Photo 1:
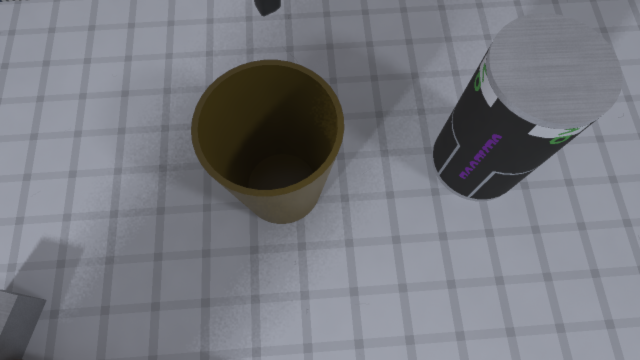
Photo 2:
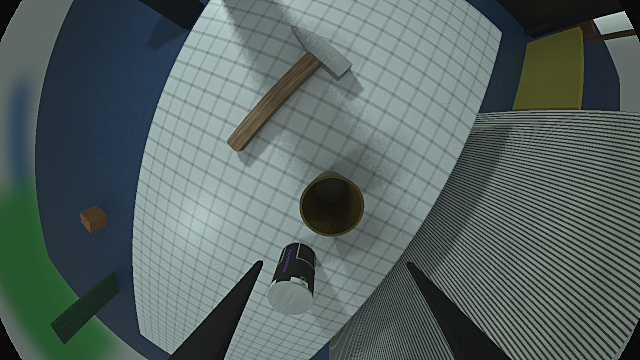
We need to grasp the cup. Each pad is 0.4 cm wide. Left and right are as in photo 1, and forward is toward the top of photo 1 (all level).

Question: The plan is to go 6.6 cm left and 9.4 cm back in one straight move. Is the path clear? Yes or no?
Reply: Yes
